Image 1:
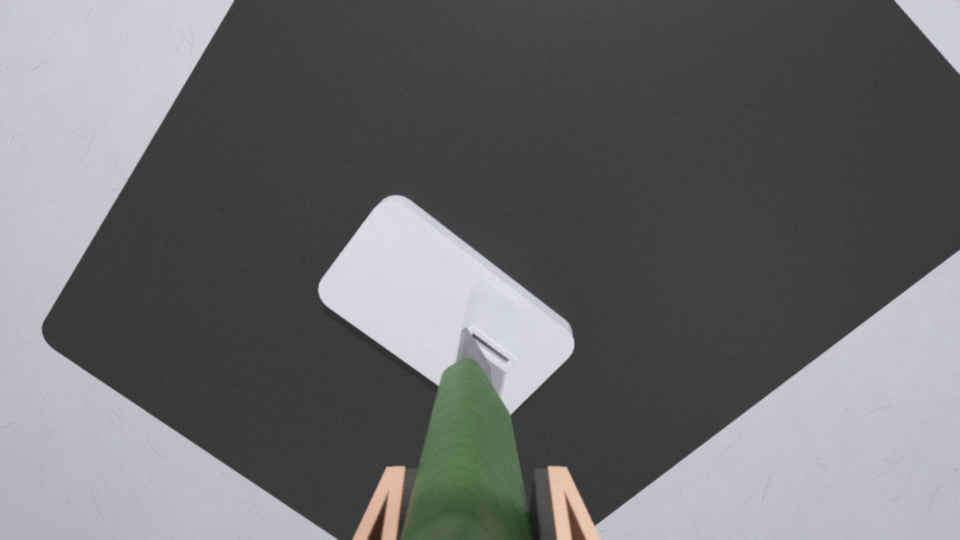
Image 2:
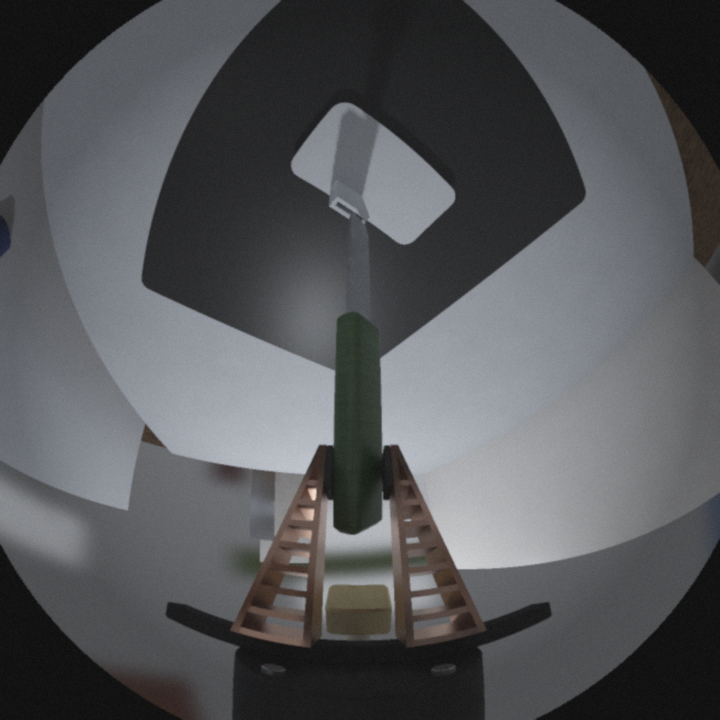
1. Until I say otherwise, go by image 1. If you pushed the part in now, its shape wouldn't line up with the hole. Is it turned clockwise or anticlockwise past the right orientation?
It's turned clockwise past it.
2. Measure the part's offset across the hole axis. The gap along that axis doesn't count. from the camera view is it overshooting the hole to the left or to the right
to the left
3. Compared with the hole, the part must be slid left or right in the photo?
Right
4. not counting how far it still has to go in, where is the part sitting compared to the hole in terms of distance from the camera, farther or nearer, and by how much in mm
nearer, 3.4 mm
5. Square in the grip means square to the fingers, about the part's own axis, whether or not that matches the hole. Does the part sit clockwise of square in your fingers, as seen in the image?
No
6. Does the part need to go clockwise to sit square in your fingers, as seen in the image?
Yes
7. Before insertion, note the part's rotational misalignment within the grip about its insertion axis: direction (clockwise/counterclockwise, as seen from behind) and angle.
Counterclockwise, 32°
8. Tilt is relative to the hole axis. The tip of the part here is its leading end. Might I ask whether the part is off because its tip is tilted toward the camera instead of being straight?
No
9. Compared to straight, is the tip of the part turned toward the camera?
No
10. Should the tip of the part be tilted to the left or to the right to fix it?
The tip should be tilted to the right.
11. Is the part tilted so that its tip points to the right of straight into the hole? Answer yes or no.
no
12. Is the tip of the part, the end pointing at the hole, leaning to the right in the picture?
No
